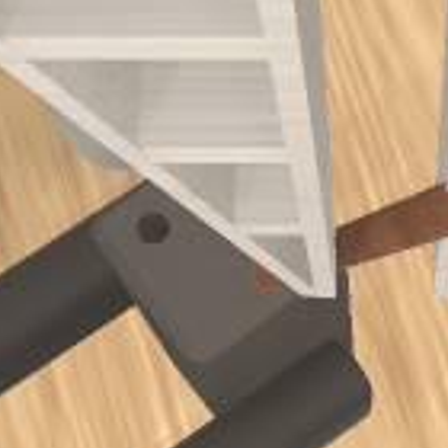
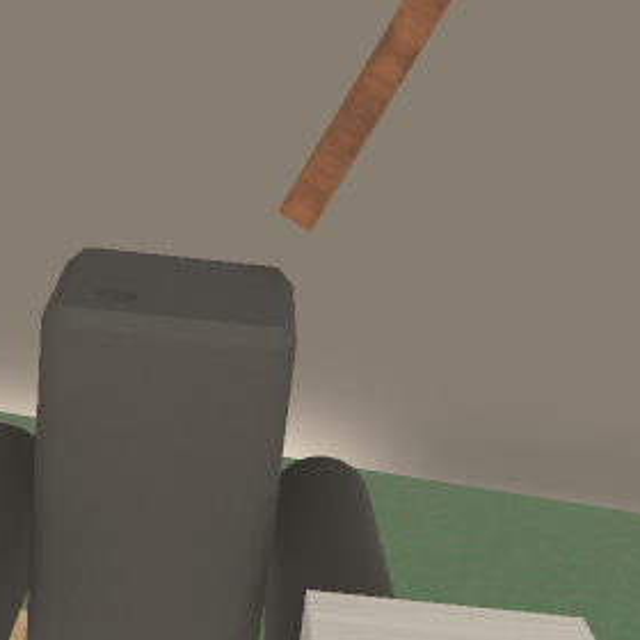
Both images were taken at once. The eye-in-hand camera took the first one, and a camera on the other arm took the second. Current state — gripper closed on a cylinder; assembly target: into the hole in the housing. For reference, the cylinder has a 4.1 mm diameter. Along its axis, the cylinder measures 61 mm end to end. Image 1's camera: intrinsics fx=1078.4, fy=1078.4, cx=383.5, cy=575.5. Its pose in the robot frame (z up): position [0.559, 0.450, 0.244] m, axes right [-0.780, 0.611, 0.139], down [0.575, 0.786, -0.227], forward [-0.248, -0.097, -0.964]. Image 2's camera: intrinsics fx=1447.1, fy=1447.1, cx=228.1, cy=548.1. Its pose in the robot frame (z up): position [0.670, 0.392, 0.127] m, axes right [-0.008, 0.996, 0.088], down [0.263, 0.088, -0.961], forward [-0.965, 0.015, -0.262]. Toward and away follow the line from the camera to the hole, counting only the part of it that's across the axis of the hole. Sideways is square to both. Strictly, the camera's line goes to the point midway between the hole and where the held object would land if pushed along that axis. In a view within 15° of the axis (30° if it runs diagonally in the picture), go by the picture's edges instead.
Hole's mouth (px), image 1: [153, 227]
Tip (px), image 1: [266, 275]
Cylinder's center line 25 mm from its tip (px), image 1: [330, 252]
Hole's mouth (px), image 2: [116, 295]
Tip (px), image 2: [294, 221]
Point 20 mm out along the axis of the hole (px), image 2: [130, 93]
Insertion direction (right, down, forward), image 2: [-0.10, 0.90, 0.43]
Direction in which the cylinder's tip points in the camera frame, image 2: [-0.52, 0.82, 0.26]
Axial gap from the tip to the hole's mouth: 7.9 mm
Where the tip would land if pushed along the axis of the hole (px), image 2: [285, 294]
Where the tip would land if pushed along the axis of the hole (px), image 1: [272, 298]
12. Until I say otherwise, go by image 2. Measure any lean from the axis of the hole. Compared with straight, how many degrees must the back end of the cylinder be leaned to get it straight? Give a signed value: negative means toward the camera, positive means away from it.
-8°
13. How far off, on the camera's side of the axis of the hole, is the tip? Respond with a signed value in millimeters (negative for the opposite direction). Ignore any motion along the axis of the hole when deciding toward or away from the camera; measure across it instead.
-6.6
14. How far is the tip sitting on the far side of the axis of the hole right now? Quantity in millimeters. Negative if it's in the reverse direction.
6.6
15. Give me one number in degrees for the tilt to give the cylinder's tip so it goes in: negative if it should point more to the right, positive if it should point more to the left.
-25°
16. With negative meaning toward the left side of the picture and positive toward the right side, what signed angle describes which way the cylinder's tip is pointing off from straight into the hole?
-25°
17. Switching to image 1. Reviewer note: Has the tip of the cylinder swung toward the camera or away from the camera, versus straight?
The tip has swung 23° away from the camera.
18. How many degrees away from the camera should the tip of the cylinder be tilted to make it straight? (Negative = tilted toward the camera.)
-23°
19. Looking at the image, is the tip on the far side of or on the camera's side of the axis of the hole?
Camera's side
